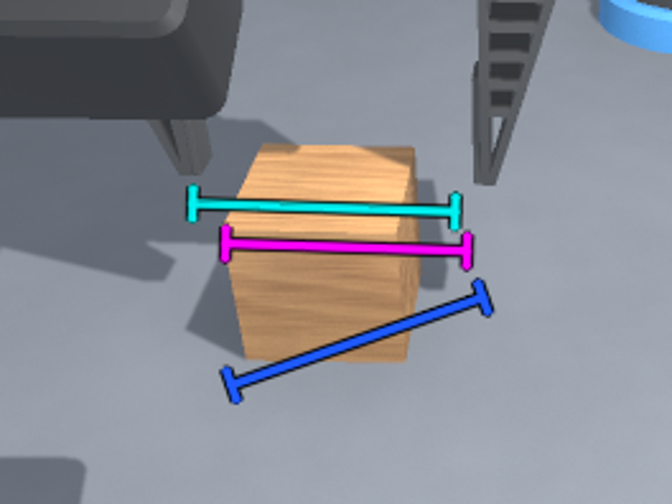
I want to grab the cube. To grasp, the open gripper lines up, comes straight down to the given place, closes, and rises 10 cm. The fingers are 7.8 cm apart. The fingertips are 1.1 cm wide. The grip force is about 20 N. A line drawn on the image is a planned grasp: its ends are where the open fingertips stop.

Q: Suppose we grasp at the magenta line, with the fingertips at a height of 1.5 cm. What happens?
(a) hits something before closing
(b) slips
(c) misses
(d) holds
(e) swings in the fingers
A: d
